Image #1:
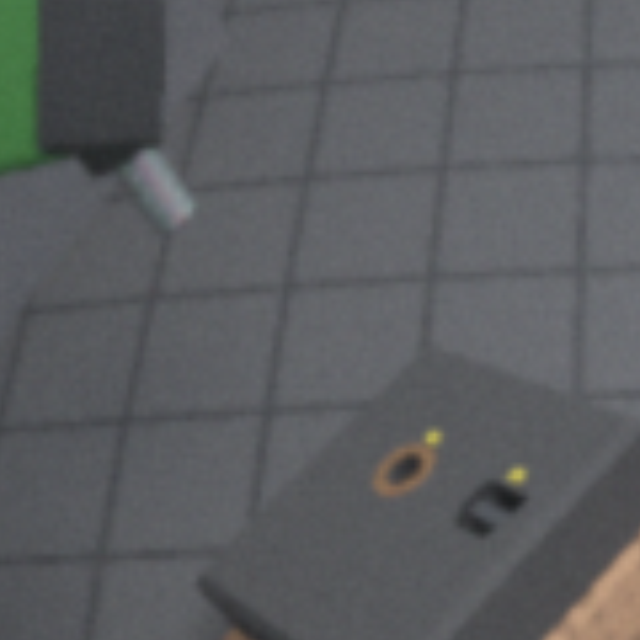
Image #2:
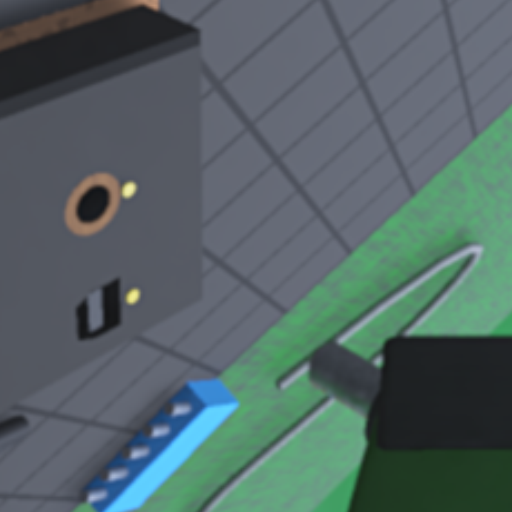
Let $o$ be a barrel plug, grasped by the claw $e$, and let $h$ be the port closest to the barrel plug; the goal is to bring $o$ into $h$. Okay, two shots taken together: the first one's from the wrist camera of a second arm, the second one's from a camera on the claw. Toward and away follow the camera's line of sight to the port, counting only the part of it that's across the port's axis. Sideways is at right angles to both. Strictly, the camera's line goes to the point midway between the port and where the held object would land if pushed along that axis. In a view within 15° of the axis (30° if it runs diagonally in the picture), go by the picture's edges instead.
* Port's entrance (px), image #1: [404, 469]
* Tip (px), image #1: [177, 222]
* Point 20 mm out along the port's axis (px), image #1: [329, 360]
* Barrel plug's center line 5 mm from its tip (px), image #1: [154, 189]
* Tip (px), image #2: [320, 360]
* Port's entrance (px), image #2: [93, 204]
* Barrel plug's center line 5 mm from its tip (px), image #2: [353, 380]
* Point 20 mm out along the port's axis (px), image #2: [195, 264]
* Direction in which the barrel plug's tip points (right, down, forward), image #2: [-0.79, -0.34, 0.51]
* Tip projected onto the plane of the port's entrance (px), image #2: [60, 204]
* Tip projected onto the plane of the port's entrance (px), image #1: [368, 491]
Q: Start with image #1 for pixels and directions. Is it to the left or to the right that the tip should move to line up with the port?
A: Right
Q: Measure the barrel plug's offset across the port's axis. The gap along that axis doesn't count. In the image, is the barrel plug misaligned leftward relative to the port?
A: Yes
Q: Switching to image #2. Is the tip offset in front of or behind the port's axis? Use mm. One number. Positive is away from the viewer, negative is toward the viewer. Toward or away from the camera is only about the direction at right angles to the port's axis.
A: -5.1
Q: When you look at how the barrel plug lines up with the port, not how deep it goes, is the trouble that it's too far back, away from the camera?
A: No
